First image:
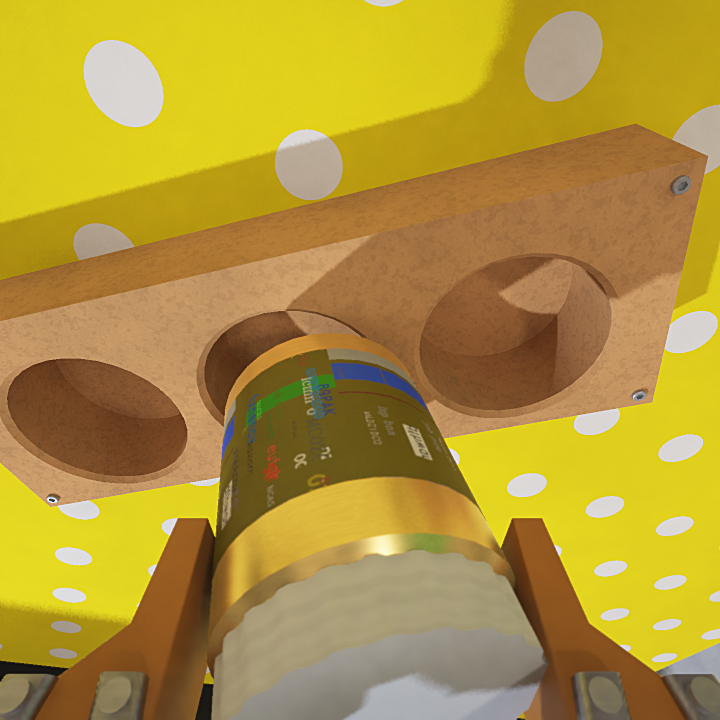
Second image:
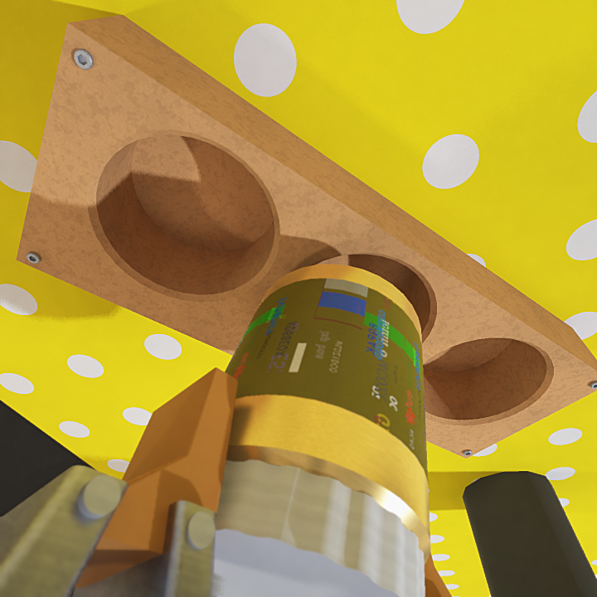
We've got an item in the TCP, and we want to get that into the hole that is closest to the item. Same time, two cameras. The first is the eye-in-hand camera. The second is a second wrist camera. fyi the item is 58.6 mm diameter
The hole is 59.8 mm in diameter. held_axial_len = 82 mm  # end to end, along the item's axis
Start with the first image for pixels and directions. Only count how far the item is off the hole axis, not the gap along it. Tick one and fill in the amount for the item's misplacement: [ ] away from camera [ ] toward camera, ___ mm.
Toward camera, 3.1 mm
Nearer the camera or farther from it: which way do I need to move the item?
Farther from it.
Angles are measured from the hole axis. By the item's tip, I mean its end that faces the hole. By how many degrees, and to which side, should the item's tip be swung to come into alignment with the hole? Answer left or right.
9 degrees, right
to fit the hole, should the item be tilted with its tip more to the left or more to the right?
right
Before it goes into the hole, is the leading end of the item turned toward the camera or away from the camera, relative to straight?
away
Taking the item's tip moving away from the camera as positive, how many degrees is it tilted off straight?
8°
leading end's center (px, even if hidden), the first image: (323, 413)
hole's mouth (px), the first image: (294, 389)
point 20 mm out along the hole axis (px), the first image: (289, 434)
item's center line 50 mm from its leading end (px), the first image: (352, 553)
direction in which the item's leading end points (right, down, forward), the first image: [-0.20, -0.52, 0.83]
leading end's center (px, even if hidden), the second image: (336, 331)
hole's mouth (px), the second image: (354, 320)
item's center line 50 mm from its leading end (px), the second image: (308, 454)
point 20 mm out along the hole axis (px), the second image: (359, 357)
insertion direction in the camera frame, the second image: [0.03, -0.63, 0.78]
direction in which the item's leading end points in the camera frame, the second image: [0.23, -0.57, 0.79]
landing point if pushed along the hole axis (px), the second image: (335, 308)
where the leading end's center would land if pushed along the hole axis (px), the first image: (324, 385)
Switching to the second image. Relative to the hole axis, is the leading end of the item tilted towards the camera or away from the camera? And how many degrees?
away, 5°
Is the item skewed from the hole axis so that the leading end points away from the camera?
yes
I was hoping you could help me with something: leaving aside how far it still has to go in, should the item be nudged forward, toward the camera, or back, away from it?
back
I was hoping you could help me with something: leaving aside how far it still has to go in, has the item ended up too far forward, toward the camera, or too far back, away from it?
forward
